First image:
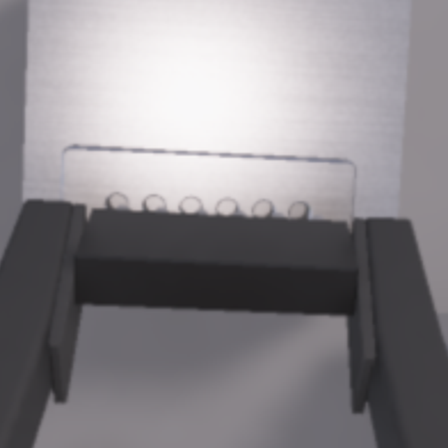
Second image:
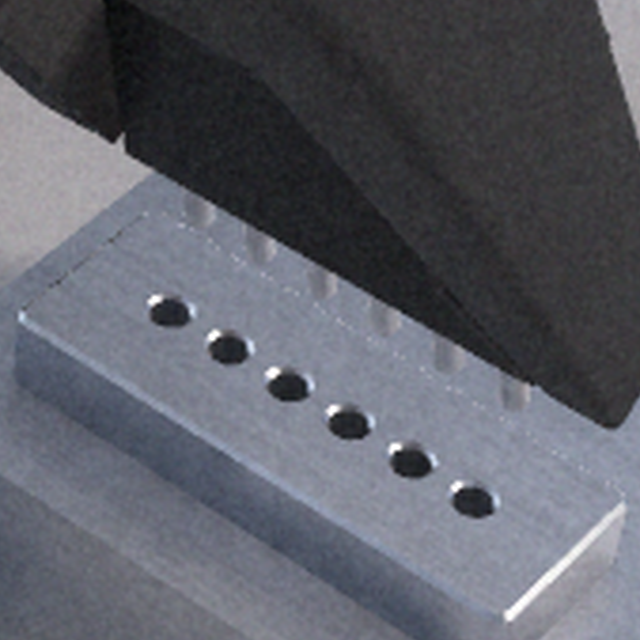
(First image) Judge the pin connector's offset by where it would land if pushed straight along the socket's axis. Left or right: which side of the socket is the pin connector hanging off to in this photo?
right

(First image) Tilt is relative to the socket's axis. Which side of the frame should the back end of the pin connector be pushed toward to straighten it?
Right

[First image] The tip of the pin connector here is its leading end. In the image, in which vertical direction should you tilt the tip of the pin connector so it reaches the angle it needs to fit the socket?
Down
